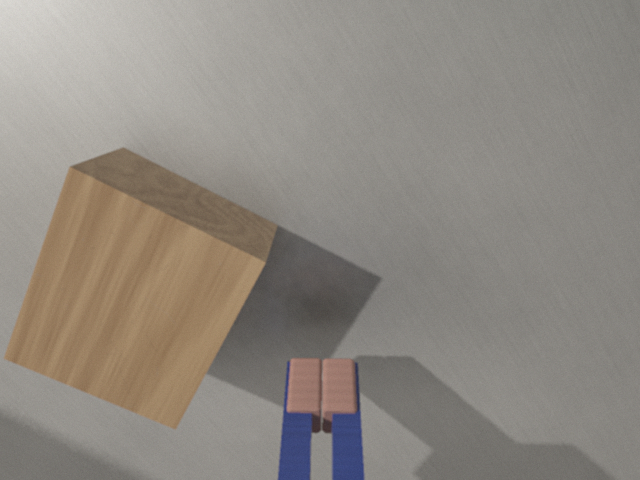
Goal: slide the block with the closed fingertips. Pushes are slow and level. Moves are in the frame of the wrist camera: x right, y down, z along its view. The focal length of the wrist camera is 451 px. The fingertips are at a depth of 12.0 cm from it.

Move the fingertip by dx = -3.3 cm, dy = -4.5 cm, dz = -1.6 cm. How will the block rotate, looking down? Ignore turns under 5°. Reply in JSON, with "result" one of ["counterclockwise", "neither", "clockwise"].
{"result": "counterclockwise"}

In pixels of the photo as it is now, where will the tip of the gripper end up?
(181, 195)

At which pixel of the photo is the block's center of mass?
(149, 287)

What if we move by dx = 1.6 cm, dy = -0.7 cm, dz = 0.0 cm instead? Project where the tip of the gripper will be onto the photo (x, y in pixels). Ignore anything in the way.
(380, 343)

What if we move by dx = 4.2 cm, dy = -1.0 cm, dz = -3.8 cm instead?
(553, 377)
